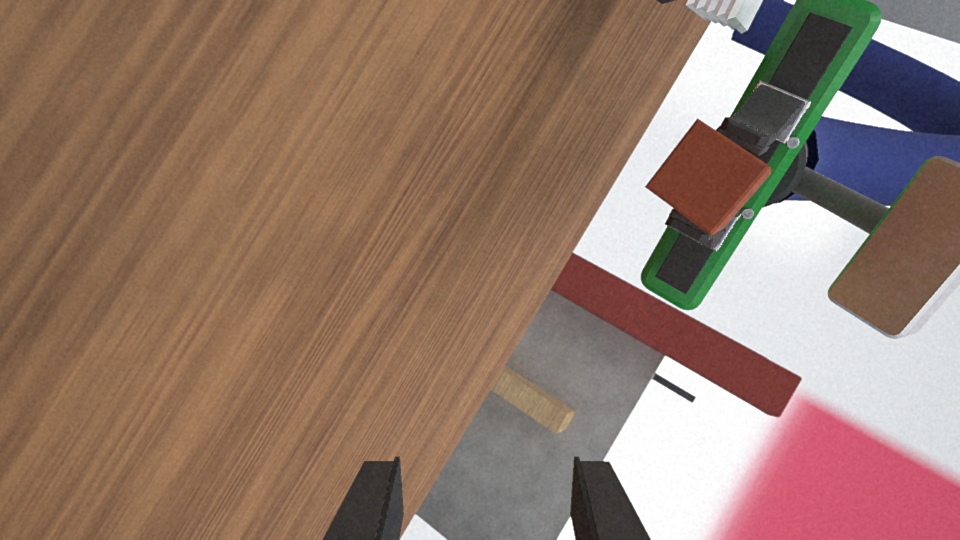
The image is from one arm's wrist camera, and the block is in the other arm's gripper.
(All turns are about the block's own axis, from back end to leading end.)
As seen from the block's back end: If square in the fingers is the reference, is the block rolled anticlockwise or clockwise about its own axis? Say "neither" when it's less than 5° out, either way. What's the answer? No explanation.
Anticlockwise

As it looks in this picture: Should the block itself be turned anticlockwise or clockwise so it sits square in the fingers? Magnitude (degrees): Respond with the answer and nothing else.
8° anticlockwise

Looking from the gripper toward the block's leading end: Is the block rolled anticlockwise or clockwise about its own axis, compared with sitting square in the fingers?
Anticlockwise

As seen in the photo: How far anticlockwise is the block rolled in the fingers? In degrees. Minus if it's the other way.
-8
